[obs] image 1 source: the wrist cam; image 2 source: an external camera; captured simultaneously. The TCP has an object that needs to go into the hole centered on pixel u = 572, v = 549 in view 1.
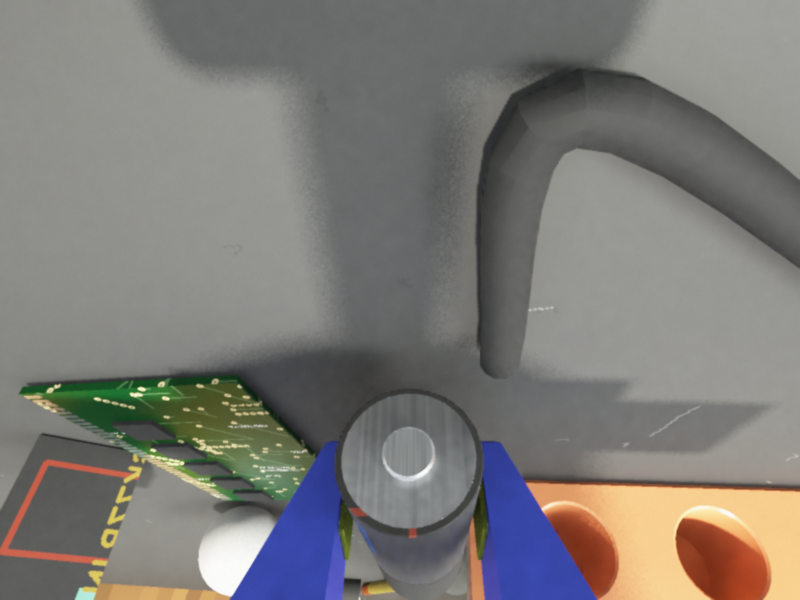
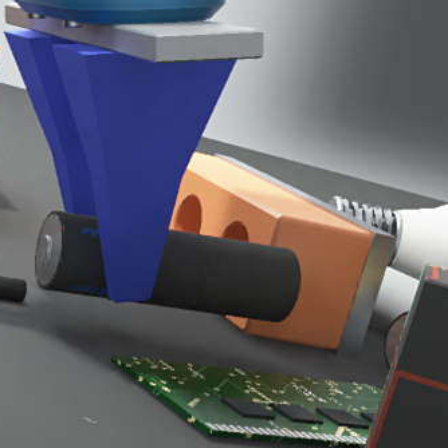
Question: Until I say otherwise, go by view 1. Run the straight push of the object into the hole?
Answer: No. Swing the object's back end 2° right, pivoting on its leading end. Move the object 39.8 mm right and 1.2 mm toward the top of the picture. Then guide it straight in.
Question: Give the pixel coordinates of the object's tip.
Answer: [420, 553]
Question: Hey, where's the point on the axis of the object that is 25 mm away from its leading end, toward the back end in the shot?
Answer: [417, 530]
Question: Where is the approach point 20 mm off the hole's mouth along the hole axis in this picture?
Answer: [596, 534]
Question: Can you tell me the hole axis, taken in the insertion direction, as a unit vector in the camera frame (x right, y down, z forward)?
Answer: [0.00, 0.60, 0.80]
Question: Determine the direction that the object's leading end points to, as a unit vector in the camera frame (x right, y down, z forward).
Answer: [0.03, 0.62, 0.78]
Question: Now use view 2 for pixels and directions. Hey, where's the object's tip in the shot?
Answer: [281, 285]
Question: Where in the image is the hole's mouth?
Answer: [230, 258]
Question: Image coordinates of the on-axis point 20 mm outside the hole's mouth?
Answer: [171, 246]
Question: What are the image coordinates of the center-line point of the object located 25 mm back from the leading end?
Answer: [201, 273]
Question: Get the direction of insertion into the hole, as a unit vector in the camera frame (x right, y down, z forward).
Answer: [0.94, 0.17, 0.31]
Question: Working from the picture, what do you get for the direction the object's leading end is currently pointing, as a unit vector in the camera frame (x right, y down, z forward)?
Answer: [0.93, 0.13, 0.33]
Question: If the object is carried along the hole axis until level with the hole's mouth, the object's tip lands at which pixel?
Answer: [287, 286]
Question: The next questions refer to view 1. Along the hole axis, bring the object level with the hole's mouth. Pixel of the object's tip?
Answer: [420, 554]
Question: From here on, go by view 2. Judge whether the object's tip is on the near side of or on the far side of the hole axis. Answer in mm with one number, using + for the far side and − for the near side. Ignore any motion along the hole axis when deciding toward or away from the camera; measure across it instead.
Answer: -39.5
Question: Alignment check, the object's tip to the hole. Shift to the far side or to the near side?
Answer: Far side
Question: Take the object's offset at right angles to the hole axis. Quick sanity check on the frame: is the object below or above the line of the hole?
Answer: Below
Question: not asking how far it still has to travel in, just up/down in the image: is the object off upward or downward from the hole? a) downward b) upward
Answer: a
